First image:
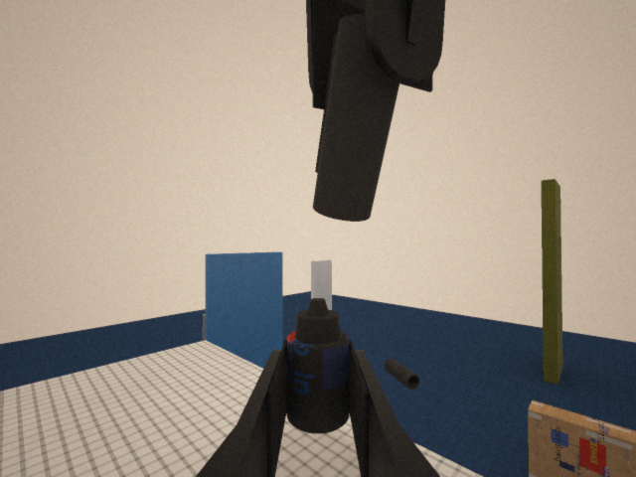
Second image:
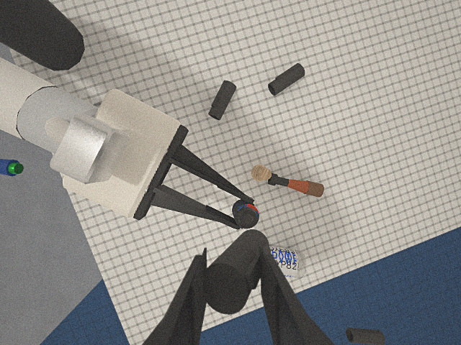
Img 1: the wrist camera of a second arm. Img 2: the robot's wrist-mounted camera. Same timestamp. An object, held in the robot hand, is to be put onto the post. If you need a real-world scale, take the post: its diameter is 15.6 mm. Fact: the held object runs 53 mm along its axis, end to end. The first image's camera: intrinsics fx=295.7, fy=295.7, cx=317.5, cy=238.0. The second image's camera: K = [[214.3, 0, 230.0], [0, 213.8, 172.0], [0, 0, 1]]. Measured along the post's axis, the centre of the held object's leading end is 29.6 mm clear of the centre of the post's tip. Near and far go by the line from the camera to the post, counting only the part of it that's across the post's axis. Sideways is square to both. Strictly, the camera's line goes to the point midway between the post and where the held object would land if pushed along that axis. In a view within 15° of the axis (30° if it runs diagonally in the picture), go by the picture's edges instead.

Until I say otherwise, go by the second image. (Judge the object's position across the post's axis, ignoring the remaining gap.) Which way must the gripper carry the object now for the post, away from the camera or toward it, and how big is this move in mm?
Toward the camera, 6.1 mm.
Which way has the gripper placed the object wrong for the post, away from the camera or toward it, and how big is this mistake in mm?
Away from the camera, 6.1 mm.
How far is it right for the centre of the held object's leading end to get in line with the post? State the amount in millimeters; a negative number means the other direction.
+5.5
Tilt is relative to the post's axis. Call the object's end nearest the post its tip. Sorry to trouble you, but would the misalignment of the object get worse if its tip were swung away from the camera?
Yes
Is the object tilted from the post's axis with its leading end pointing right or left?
Right
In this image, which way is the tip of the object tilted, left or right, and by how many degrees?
Right, 19 degrees
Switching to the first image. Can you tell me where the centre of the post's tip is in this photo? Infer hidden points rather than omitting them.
(317,299)
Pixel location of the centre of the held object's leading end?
(341,211)
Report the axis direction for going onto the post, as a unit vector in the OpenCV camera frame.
[0.00, 1.00, 0.01]
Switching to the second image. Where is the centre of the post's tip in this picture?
(249,220)
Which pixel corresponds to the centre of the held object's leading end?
(253,244)
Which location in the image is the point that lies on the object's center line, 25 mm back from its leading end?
(242,260)
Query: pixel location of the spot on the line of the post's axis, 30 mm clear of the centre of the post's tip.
(256,232)
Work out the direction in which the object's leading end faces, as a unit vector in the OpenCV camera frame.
[0.32, 0.00, 0.95]
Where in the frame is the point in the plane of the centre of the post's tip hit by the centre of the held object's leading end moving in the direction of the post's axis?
(246,230)
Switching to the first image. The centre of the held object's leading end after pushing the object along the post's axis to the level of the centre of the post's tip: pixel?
(341,298)
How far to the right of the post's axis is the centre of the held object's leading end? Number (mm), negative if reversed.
+7.9
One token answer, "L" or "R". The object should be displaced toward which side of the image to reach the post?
L
